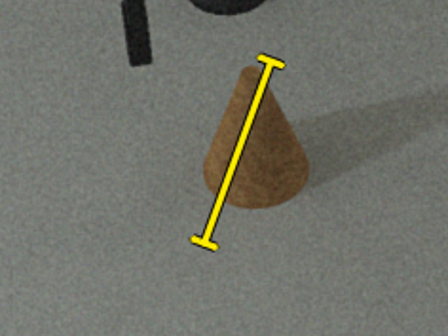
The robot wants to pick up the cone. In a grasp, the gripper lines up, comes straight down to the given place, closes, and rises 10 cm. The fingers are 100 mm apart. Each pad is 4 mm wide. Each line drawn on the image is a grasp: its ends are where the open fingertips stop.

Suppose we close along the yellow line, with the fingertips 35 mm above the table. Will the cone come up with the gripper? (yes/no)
yes
